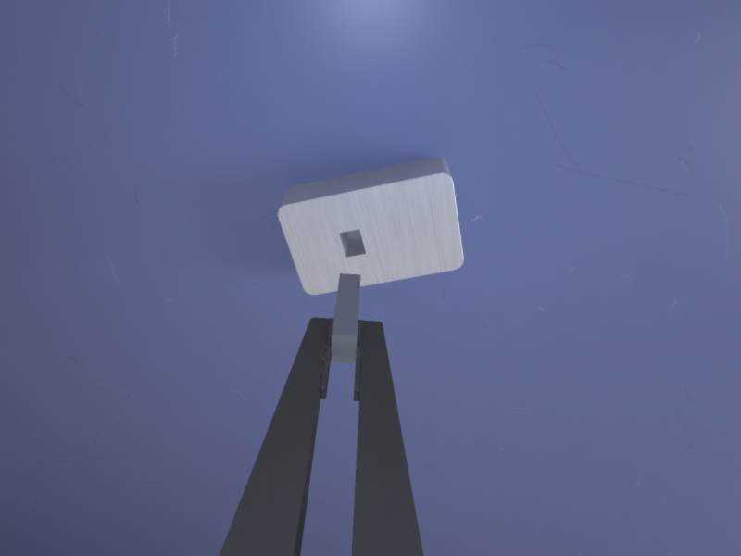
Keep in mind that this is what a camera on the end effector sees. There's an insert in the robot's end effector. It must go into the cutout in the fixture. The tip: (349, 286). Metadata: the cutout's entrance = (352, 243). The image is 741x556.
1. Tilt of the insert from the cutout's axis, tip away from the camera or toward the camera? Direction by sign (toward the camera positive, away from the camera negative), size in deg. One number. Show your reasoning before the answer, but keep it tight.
If it were straight, the insert would be seen about 33° from end-on
It's seen about 33° from end-on
Its rear end leans 33 - 33 = 0°
Answer: 0
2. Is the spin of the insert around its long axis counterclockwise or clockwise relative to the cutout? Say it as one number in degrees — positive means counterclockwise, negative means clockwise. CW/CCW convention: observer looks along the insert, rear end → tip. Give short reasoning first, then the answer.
Across its tip, its midline runs from (339, 286) to (360, 287)
Matched to the cutout, that would run from (339, 288) to (359, 284)
So it's rolled about 16° clockwise
Answer: -16
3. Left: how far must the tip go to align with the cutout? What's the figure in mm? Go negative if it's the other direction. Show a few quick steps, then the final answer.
Tip at (349, 286), cutout at (352, 243)
Gap along the axis ≈ 29.3 mm
Pushed straight in, it lands at (353, 247)
Its miss has a component of 1.1 px right
Scale that way ≈ 2.44 px/mm
Offset = 1.1 / 2.44 = 0.5 mm
Answer: 0.5
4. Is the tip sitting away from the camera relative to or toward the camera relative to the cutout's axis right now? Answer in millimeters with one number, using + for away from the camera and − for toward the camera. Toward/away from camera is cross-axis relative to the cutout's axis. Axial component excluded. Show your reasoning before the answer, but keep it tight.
Tip at (349, 286), cutout at (352, 243)
Gap along the axis ≈ 29.3 mm
Pushed straight in, it lands at (353, 247)
Its miss has a component of 4.4 px away from the camera
Scale that way ≈ 2.16 px/mm
Offset = 4.4 / 2.16 = 2.0 mm
Answer: 2.0
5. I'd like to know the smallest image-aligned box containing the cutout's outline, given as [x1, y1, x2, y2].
[339, 229, 366, 257]
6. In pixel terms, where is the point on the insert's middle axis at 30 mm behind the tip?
(344, 339)
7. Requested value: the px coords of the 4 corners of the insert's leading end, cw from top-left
(339, 273), (360, 274), (359, 299), (339, 298)
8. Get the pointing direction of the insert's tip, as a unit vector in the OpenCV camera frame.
[0.02, -0.54, 0.84]
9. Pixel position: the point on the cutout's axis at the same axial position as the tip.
(349, 281)
